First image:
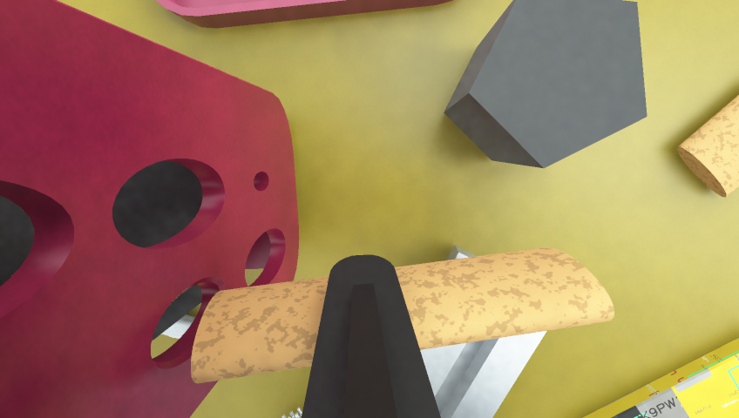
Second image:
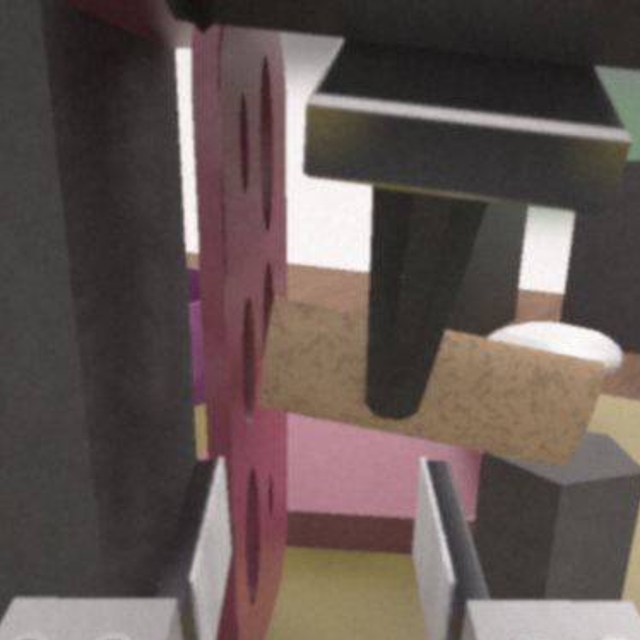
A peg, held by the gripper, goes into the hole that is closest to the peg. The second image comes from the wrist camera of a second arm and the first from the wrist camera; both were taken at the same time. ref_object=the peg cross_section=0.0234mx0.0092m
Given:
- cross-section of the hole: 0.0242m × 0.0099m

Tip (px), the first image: (212, 331)
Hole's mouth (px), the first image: (195, 317)
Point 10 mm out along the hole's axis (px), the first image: (252, 316)
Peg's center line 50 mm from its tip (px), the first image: (504, 289)
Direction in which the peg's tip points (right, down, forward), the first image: [-0.99, 0.12, -0.08]
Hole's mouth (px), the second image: (249, 361)
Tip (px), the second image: (266, 353)
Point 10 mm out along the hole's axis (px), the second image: (299, 364)
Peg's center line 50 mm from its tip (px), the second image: (519, 403)
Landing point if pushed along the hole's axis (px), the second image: (247, 352)
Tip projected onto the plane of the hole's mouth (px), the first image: (189, 331)

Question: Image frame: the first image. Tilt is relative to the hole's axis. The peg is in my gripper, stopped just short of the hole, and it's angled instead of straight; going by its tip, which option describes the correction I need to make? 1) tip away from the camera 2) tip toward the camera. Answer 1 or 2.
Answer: 1

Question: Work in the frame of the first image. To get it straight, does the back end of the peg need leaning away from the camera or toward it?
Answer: Toward the camera

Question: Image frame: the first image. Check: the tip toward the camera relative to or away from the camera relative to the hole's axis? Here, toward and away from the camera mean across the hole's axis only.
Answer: Toward

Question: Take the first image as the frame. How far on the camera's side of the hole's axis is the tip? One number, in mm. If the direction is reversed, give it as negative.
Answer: 1.5

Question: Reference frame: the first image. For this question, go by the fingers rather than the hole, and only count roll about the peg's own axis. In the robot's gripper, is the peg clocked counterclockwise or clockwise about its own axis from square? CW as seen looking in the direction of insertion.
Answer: Clockwise

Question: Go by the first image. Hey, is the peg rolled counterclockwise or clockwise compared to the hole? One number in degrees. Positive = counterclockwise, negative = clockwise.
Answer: 8
